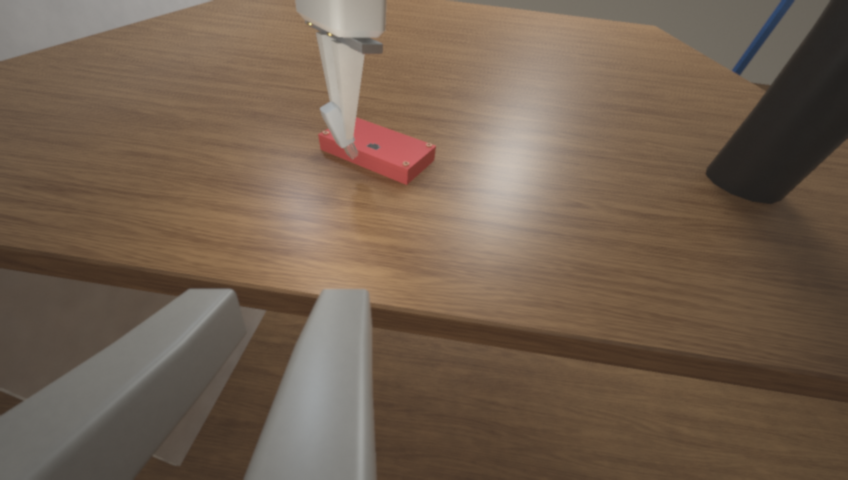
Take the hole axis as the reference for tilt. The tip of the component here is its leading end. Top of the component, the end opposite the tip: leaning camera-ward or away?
Camera-ward

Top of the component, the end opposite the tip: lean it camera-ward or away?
Away

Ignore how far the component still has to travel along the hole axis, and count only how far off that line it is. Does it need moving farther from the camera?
Yes.

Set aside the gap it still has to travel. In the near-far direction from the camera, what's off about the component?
It's too near the camera.

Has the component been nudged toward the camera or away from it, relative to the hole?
Toward it

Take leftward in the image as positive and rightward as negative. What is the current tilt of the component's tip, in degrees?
-19°

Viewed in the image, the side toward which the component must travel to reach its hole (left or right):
Right

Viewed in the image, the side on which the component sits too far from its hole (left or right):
Left

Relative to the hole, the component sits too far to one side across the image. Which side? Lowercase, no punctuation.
left
